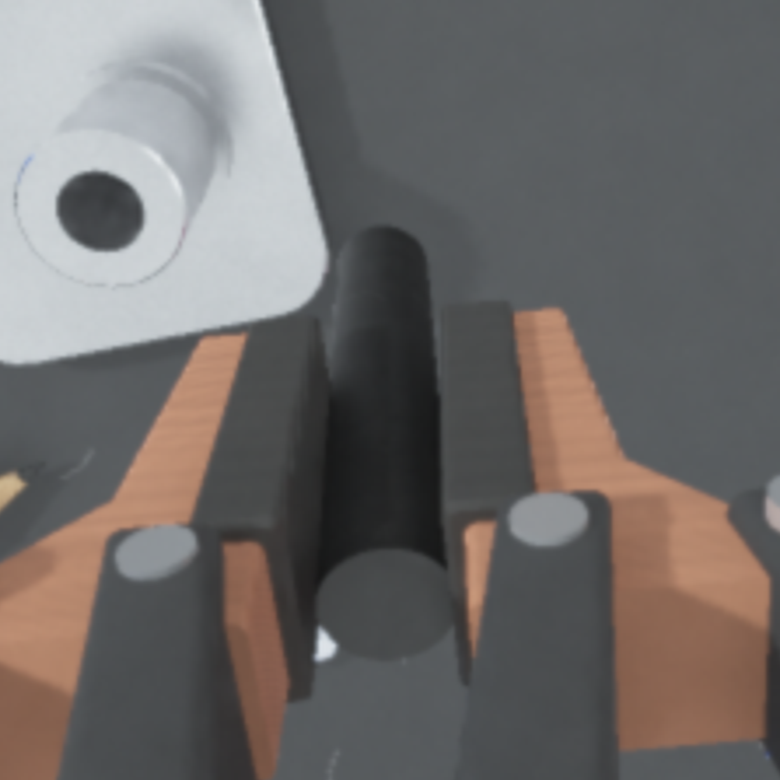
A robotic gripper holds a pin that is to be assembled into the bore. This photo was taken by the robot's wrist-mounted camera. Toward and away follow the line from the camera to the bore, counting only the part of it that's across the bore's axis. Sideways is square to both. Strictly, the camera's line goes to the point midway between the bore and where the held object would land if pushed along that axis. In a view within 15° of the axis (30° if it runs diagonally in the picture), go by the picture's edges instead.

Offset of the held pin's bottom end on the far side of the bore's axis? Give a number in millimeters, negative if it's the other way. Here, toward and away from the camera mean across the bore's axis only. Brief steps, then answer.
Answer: Tip at (382, 267), bore at (100, 212)
Gap along the axis ≈ 30.6 mm
Pushed straight in, it lands at (391, 170)
Its miss has a component of 146.4 px nearer to the camera
Scale that way ≈ 7.25 px/mm
Offset = 146.4 / 7.25 = 20.2 mm
Answer: -20.2

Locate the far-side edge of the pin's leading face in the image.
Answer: (365, 304)

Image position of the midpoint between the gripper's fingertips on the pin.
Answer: (389, 386)

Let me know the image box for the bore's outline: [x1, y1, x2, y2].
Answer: [55, 170, 145, 252]

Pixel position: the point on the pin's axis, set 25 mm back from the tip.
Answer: (384, 387)

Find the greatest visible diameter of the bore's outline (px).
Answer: 93

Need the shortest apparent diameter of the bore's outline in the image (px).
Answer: 79

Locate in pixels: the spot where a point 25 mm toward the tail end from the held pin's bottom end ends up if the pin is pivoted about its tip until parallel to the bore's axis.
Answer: (372, 382)

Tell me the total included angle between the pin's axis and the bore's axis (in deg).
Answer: 3
